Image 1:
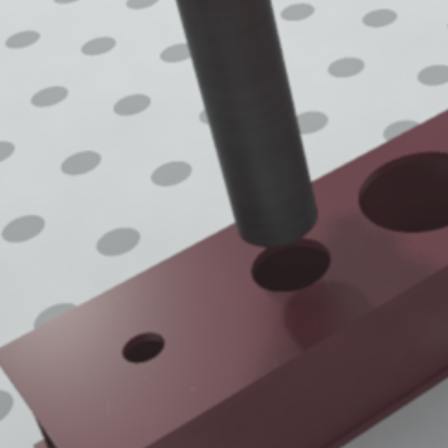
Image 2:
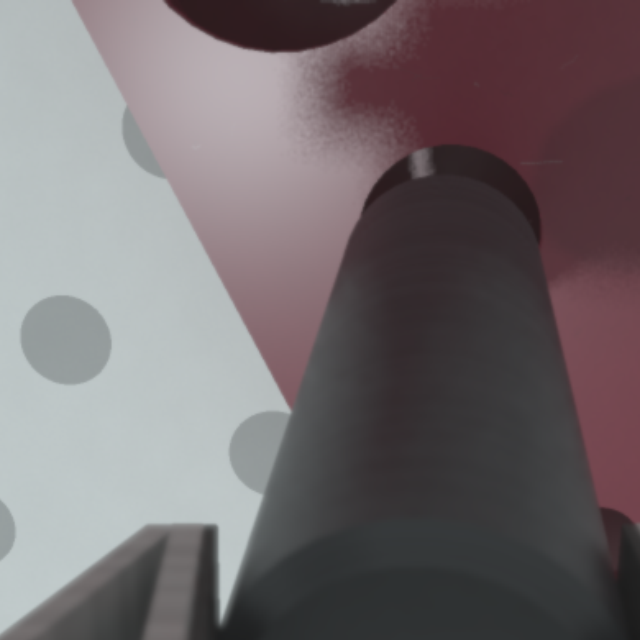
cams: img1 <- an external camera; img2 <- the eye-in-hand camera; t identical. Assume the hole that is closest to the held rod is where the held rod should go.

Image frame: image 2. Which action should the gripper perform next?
Move the held rod 0.9 mm right and 0.9 mm up in the image. Then guide it straight in.
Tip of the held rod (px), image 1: [278, 225]
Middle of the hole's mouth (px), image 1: [291, 264]
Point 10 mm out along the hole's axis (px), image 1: [285, 240]
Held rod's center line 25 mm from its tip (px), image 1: [263, 161]
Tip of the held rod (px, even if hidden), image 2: [441, 270]
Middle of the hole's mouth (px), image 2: [449, 237]
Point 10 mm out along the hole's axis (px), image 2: [448, 253]
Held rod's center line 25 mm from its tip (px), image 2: [438, 322]
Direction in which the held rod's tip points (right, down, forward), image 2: [0.11, -0.35, 0.93]
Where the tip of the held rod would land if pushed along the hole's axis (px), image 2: [442, 242]
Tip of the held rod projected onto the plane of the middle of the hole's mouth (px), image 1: [288, 263]
